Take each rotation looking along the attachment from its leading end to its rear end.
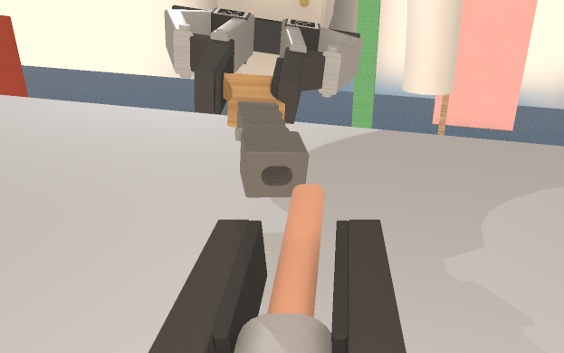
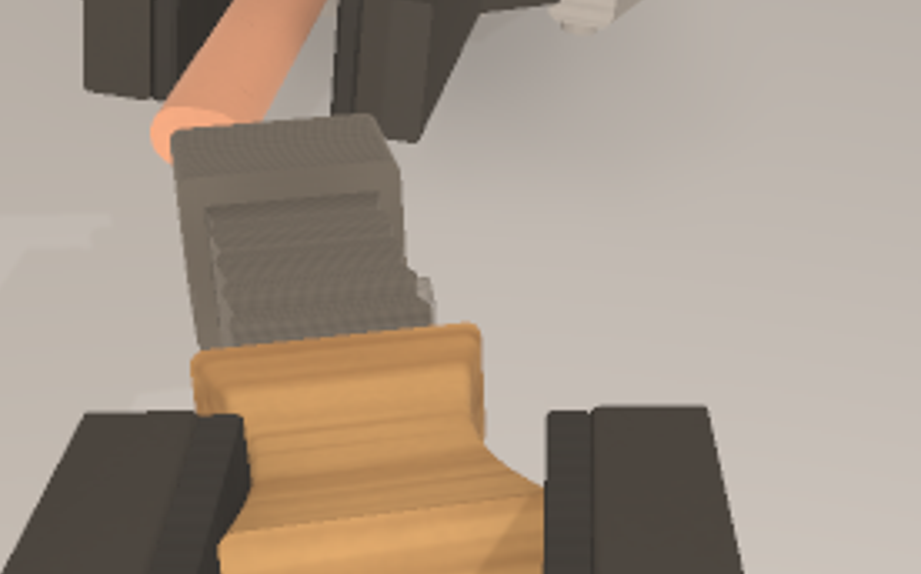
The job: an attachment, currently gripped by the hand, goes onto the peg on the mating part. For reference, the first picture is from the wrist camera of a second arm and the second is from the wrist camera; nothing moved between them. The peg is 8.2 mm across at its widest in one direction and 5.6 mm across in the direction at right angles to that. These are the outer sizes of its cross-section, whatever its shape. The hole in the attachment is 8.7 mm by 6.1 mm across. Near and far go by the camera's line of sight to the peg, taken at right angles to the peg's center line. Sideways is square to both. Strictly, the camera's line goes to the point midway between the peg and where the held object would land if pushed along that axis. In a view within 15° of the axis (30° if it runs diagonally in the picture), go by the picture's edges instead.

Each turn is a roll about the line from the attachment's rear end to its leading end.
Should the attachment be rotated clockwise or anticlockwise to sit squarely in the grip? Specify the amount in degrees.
0°
